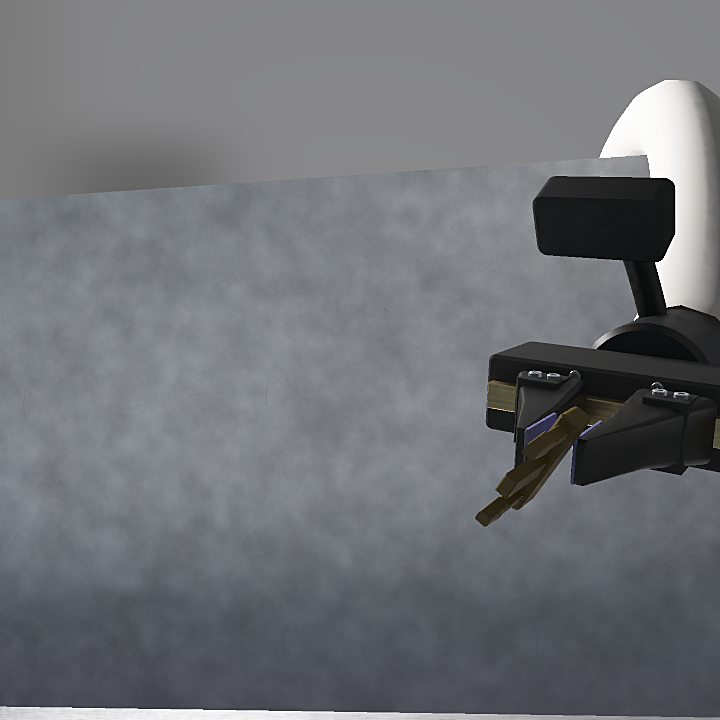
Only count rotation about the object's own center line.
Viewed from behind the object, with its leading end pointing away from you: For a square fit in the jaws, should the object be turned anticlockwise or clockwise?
Clockwise

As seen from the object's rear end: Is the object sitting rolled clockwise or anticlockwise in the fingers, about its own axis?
Anticlockwise
